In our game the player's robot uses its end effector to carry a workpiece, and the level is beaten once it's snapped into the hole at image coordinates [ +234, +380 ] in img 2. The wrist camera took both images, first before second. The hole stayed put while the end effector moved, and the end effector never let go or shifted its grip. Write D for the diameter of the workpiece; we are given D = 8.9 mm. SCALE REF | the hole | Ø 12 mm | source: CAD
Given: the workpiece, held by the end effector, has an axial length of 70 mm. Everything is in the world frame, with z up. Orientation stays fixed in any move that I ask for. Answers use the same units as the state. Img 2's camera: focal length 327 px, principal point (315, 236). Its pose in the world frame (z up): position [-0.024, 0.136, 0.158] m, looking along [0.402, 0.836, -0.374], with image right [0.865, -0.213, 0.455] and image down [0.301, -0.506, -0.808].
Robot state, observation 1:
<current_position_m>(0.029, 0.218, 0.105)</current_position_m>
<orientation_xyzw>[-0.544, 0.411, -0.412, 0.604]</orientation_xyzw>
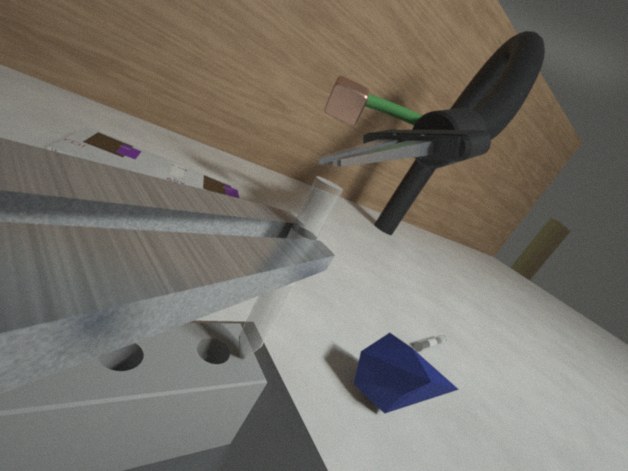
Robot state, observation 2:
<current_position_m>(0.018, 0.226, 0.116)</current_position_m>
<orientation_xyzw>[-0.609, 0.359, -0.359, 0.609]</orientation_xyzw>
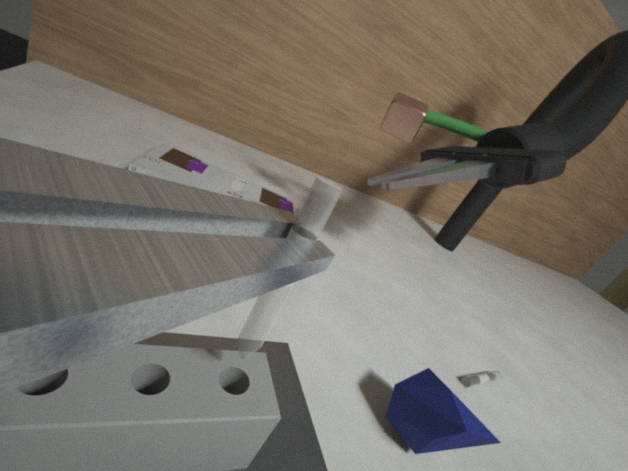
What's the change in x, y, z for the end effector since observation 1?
(-0.011, 0.008, 0.011)
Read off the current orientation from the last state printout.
[-0.609, 0.359, -0.359, 0.609]
